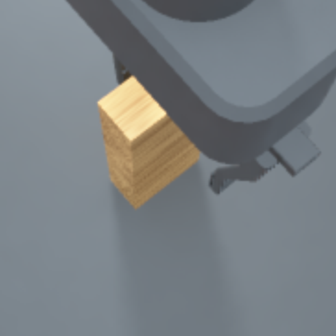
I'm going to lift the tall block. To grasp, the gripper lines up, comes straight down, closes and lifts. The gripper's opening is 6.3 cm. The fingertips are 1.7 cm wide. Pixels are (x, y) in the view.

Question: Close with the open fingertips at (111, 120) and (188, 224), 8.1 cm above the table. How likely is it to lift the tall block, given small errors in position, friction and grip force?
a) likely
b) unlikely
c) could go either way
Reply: c
